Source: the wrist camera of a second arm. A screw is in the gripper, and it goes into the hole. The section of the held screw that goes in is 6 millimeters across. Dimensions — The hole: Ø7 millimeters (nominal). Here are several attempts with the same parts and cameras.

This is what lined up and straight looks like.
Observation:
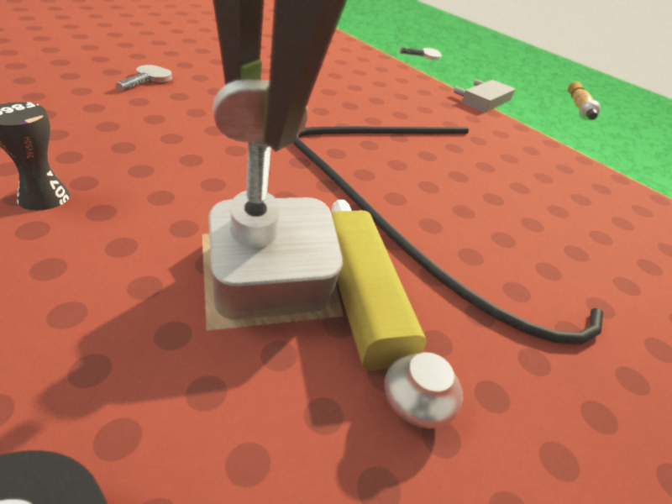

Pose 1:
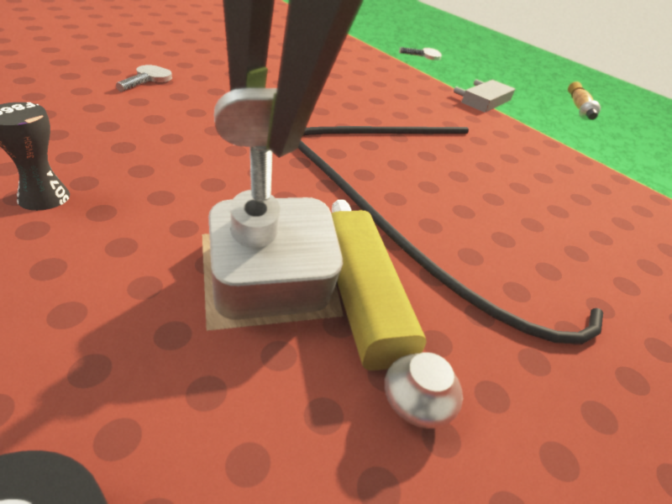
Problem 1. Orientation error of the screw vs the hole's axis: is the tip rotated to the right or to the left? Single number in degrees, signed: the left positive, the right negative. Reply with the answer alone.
-2.4
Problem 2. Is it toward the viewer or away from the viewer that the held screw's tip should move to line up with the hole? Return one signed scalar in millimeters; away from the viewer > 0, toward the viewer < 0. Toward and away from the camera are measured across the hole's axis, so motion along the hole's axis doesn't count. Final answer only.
-2.8
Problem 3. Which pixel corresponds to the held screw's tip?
[260, 194]

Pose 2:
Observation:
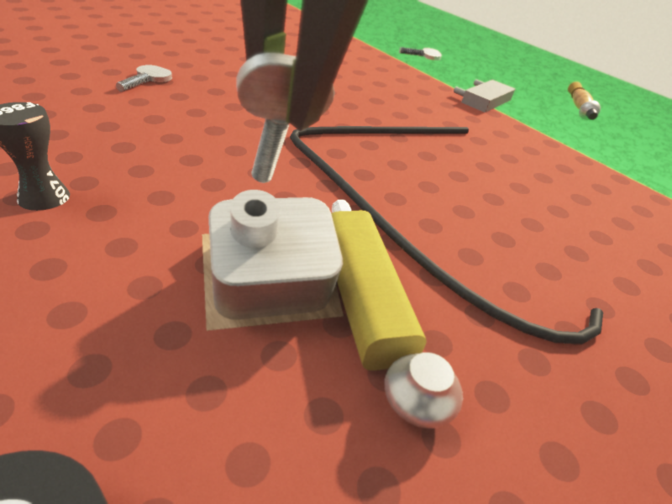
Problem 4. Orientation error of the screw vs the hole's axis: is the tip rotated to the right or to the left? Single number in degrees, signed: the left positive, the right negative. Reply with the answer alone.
8.0
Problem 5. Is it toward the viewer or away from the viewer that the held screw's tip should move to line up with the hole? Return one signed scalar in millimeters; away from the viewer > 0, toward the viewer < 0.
-1.1
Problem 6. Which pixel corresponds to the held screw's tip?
[261, 175]
